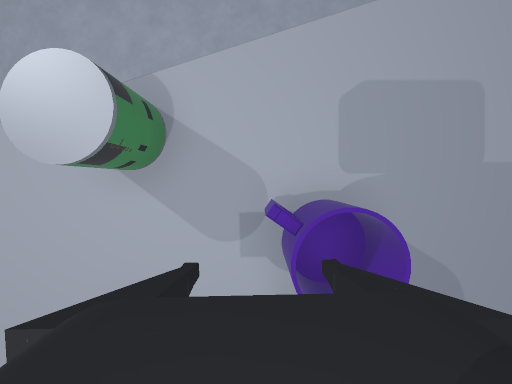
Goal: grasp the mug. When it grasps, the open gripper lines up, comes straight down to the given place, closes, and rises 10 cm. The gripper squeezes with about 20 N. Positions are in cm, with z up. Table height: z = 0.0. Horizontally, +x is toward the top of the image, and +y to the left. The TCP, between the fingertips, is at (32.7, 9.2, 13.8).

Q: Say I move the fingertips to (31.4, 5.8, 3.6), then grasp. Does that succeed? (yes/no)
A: yes

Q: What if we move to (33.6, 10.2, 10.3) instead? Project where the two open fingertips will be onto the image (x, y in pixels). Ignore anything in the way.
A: (194, 241) and (295, 239)

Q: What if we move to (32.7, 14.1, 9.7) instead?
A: (140, 251) and (238, 249)

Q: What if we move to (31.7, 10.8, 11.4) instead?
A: (180, 274) and (286, 272)

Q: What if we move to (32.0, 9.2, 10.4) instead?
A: (209, 265) and (310, 262)
